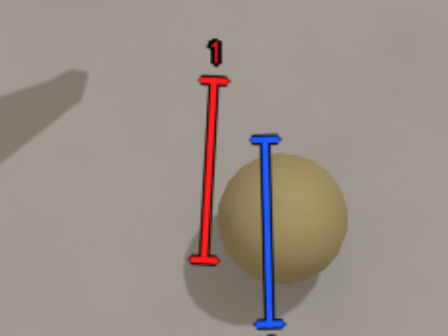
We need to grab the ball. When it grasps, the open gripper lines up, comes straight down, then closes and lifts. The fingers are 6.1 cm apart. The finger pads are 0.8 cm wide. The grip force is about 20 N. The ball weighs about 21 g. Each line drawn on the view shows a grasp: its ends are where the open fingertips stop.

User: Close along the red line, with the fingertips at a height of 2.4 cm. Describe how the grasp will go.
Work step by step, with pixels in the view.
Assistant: Open fingertips: [203, 260] and [214, 80]
Way in: clear.
The fingers overlap it by 0.1 cm from their tips.
They only catch its edge, so the first finger pushes it aside.
Answer: A finger catches its edge, and pushes it aside.
